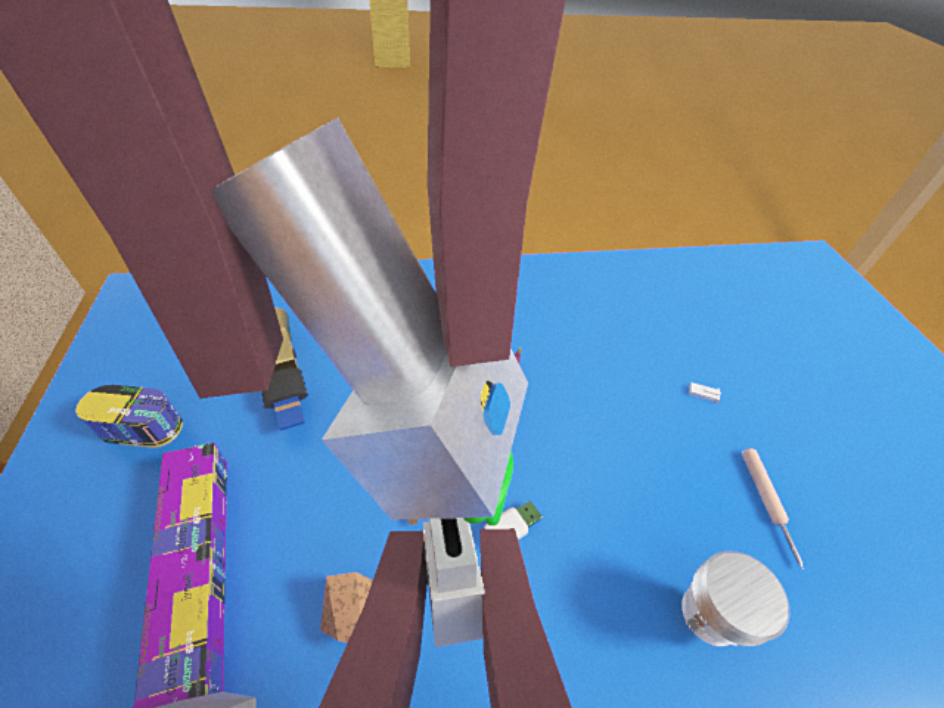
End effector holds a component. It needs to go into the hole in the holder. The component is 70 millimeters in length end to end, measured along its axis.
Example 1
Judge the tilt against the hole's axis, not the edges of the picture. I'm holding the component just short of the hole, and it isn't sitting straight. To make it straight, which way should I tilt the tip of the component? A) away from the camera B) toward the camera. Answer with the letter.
B
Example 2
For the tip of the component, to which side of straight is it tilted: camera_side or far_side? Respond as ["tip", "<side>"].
["tip", "far_side"]
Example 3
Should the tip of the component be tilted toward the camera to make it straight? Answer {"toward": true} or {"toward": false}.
{"toward": true}
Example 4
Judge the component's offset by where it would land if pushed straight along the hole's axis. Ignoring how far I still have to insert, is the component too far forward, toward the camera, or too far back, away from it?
It's too far forward.
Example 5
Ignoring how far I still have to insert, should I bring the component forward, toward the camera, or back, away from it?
I should bring it back.
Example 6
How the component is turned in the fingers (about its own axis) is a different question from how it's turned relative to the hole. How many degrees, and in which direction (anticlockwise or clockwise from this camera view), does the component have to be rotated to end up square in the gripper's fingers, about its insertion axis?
28°, anticlockwise
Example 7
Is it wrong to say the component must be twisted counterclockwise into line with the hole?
No
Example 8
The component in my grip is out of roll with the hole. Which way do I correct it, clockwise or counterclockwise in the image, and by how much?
Counterclockwise, by 28°.
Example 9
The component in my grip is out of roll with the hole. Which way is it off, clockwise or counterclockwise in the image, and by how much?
Clockwise, by 28°.
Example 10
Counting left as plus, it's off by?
-10.0 mm
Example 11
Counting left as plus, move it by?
10.0 mm
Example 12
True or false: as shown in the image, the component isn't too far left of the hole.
True
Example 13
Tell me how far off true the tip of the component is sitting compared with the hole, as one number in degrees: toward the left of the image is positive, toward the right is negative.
-25°
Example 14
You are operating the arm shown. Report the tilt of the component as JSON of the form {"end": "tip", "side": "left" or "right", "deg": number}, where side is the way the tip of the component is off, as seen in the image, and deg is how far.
{"end": "tip", "side": "right", "deg": 25}
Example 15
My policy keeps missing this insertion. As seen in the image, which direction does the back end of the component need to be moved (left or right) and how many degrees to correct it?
Right, 25 degrees
